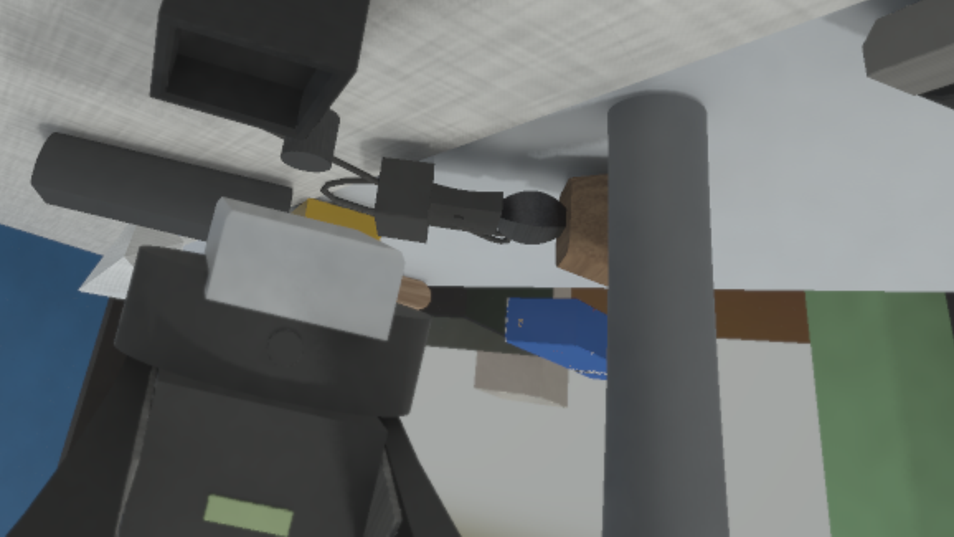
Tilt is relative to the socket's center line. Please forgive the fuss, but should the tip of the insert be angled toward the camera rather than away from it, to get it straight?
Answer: No

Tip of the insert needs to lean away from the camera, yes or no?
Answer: Yes

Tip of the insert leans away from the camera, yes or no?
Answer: No

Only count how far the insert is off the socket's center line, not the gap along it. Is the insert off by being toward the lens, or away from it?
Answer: Toward the lens, 5.7 mm.

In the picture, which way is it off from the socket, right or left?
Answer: right

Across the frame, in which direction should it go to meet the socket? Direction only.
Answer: left

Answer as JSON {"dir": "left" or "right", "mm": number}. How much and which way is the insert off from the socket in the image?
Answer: {"dir": "right", "mm": 16.9}
